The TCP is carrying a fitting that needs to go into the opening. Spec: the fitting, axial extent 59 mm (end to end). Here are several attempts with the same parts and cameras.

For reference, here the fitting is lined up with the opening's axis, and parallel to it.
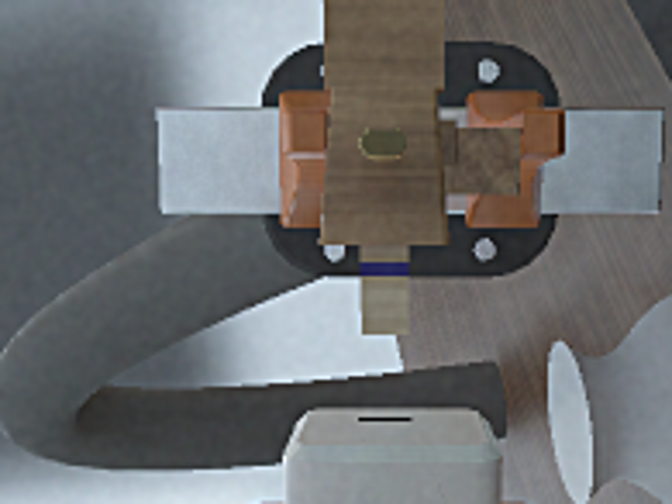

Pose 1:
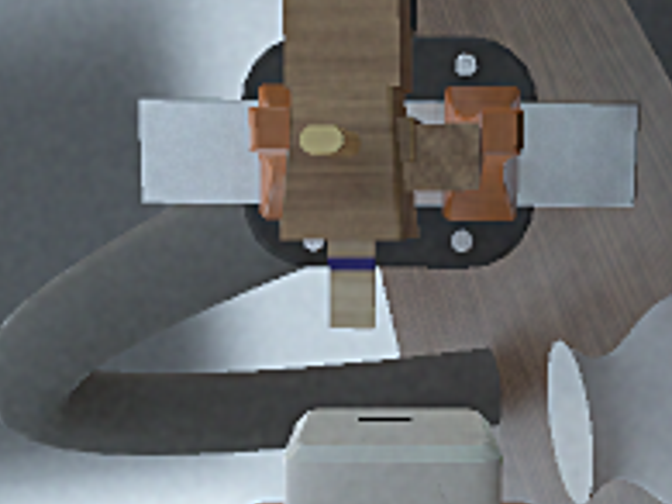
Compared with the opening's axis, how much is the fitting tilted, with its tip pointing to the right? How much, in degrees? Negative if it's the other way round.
+0.5
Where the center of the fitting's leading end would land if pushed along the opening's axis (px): (353, 414)

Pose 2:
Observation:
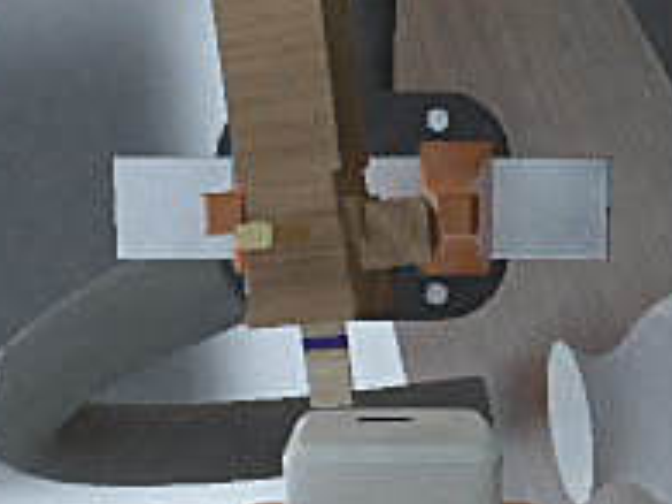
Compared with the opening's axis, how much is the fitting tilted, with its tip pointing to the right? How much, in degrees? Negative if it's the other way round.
+6.7
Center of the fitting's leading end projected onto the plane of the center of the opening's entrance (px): (333, 415)

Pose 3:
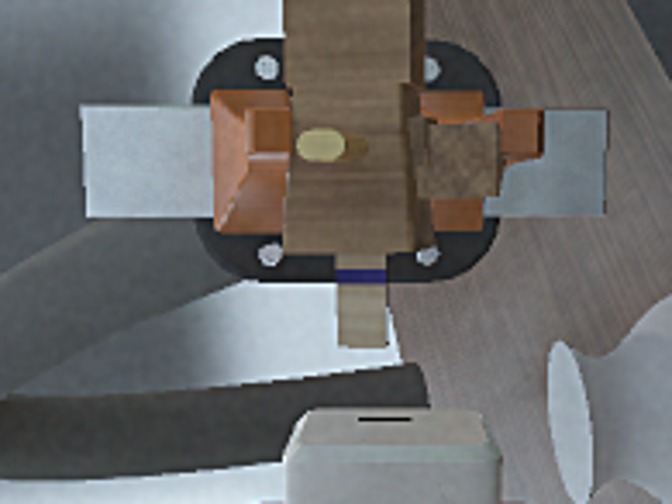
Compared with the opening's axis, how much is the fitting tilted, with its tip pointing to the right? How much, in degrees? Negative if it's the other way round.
+1.0
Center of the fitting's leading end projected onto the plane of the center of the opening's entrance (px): (363, 433)

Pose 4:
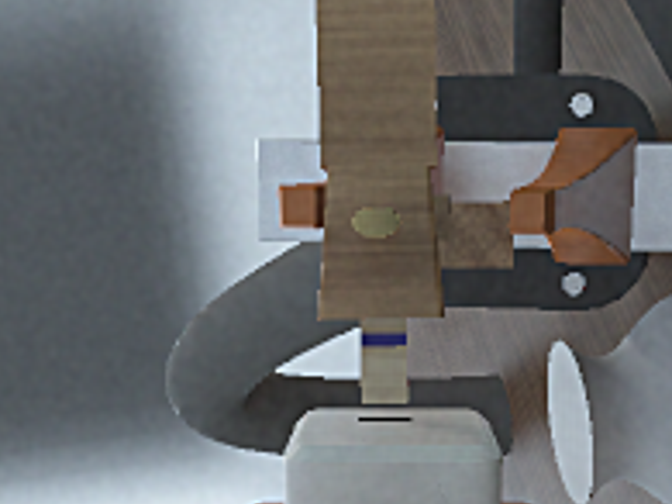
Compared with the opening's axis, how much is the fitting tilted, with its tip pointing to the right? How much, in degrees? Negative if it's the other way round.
+1.1
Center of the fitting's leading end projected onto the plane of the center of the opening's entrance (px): (384, 417)

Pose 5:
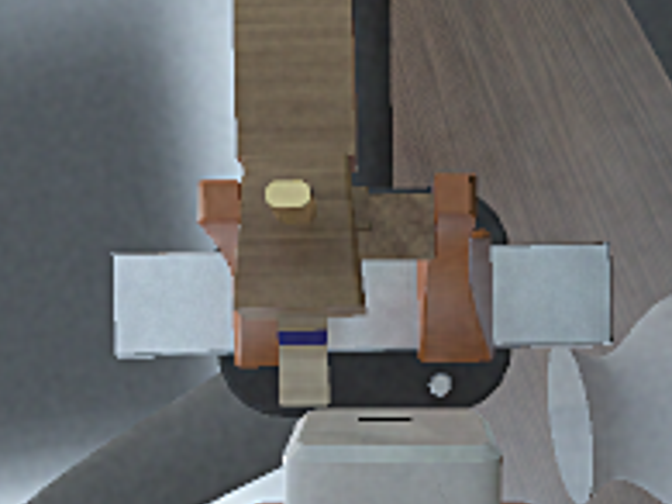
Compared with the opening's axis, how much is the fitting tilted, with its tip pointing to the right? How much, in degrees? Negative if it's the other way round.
+0.9
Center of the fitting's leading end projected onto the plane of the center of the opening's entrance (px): (305, 427)

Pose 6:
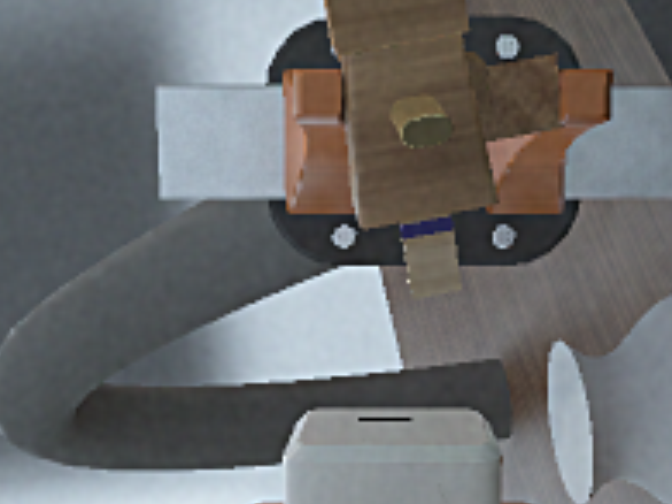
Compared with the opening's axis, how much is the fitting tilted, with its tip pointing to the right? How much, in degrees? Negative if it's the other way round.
+8.8
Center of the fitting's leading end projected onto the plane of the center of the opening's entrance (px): (435, 430)

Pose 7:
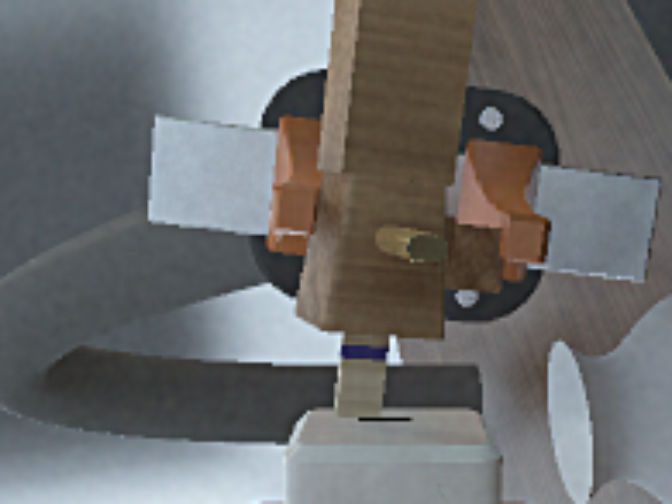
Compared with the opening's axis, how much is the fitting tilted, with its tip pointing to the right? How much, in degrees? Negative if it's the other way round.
-6.9
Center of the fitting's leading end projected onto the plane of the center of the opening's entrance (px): (356, 422)
